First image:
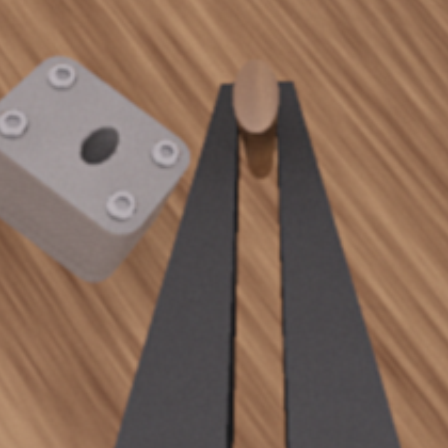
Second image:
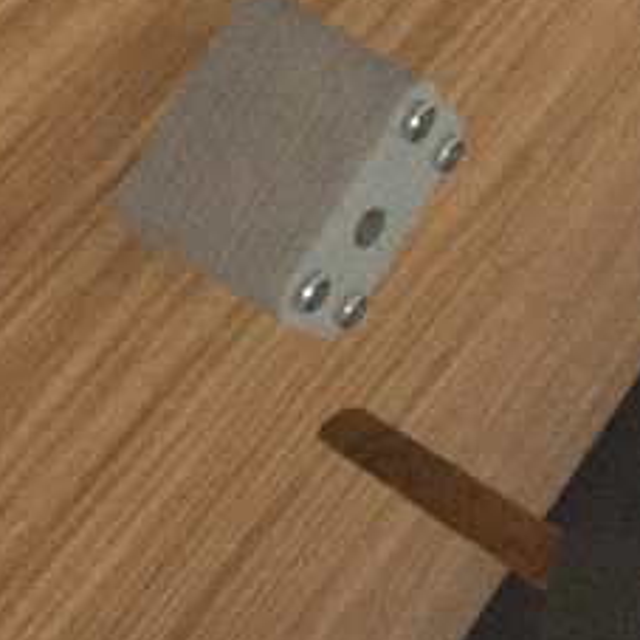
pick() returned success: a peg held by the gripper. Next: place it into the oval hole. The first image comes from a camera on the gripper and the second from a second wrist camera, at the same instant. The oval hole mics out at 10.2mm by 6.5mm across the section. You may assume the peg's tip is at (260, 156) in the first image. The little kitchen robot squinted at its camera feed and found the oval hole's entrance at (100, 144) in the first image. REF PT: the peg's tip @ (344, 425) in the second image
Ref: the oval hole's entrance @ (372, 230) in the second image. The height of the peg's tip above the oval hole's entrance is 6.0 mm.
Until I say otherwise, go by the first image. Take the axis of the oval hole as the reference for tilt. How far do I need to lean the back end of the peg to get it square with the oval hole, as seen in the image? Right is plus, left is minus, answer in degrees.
7.3°

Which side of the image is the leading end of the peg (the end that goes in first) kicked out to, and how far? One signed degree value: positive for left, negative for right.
-7.3°

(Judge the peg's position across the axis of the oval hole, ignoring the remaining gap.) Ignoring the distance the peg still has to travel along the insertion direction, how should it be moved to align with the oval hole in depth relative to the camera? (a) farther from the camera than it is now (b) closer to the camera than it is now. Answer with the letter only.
b

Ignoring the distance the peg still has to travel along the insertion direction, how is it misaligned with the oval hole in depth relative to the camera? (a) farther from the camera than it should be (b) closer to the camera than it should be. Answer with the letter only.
a

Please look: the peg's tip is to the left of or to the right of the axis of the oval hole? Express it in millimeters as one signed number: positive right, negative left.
31

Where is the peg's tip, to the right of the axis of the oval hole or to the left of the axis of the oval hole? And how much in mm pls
31 mm right

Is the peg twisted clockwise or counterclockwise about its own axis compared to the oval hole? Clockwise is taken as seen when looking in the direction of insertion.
counterclockwise

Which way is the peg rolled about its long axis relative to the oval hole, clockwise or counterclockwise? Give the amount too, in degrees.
36.7° counterclockwise

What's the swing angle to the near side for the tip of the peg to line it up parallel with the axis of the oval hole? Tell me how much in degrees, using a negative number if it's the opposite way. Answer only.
28.6

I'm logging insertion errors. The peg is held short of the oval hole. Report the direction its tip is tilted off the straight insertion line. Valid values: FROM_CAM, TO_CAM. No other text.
FROM_CAM
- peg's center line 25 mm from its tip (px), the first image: (259, 144)
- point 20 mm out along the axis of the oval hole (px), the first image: (122, 95)
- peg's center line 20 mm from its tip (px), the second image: (423, 476)
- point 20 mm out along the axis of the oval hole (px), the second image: (489, 300)
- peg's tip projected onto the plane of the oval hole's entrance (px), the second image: (312, 406)
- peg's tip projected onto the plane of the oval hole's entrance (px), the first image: (251, 169)
